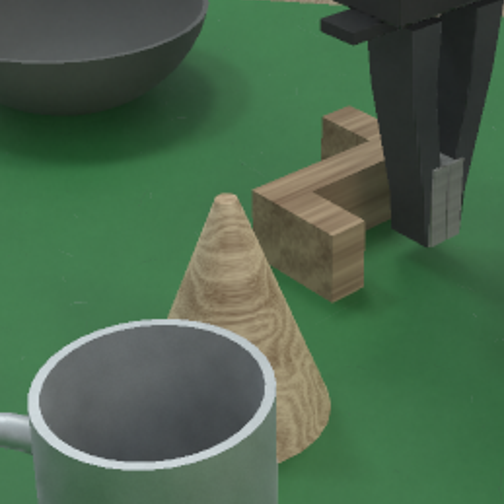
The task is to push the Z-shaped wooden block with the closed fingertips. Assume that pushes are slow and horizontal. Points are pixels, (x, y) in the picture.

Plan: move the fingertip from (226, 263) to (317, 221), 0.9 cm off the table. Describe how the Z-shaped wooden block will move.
It slides along with almost no turn.
